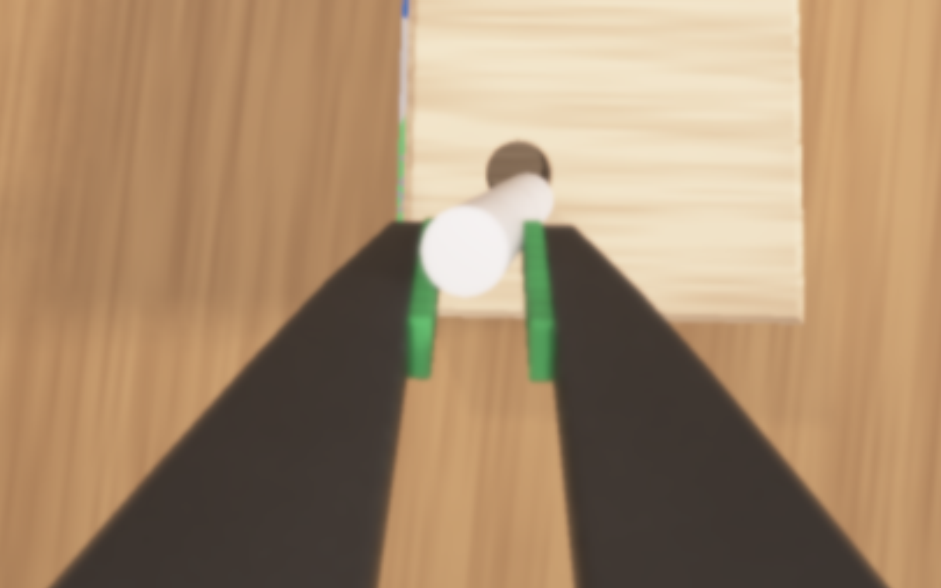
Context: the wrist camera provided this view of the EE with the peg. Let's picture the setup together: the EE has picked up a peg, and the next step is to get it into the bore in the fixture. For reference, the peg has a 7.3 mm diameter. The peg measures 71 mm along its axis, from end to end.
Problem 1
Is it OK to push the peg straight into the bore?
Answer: Not yet. Swing the peg's tail end 6 deg right, pivoting on its tip. Shift the peg 1.0 mm left and 3.0 mm up in the image. Then guide it straight in.
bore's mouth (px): (517, 174)
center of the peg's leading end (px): (527, 199)
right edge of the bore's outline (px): (550, 174)
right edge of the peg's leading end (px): (553, 200)
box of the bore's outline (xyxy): [485, 141, 550, 207]
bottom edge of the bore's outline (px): (518, 207)
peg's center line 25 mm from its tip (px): (511, 212)
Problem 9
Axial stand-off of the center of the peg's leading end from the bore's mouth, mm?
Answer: Hard to tell from nearly end-on: probably 0 to 14 mm. A side view would help.
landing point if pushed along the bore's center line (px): (525, 194)
